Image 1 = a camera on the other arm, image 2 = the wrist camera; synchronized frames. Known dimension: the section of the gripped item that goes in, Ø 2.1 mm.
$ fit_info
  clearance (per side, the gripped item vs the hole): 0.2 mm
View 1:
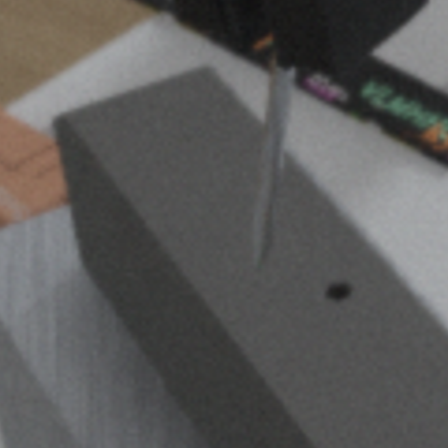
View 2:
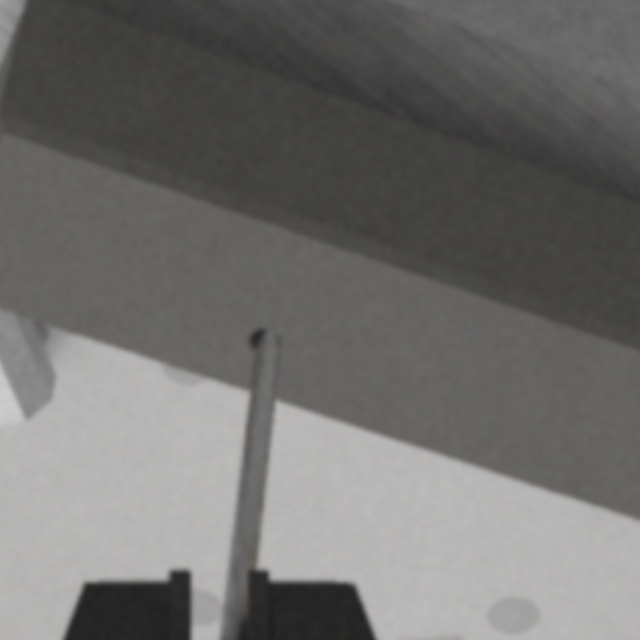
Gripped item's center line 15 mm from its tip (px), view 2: [252, 487]
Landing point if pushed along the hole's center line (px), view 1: [268, 339]
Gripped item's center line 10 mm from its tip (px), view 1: [269, 179]
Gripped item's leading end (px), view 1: [258, 269]
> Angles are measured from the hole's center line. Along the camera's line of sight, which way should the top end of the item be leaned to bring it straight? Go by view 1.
Toward the camera
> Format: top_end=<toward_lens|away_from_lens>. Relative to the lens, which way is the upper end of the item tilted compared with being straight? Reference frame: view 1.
top_end=away_from_lens
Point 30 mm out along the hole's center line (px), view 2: [260, 623]
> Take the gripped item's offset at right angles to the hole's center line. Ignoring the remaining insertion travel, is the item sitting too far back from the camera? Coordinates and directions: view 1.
No.
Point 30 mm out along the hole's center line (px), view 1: [309, 37]
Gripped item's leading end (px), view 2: [271, 322]
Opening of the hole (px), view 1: [337, 290]
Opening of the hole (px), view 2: [265, 341]
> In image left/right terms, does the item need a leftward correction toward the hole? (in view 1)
No
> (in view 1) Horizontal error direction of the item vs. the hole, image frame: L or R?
L
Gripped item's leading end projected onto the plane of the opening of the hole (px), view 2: [272, 253]
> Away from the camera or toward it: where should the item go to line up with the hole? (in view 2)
Away from it
